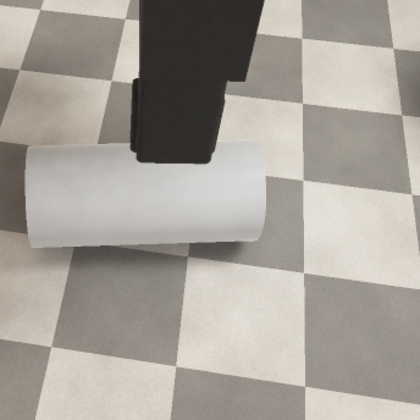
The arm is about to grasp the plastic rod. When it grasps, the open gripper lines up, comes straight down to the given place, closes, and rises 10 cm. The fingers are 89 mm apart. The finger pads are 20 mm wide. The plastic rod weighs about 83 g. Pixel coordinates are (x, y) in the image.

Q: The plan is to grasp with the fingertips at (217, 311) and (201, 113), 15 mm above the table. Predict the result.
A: It's held firmly, and lifts cleanly.
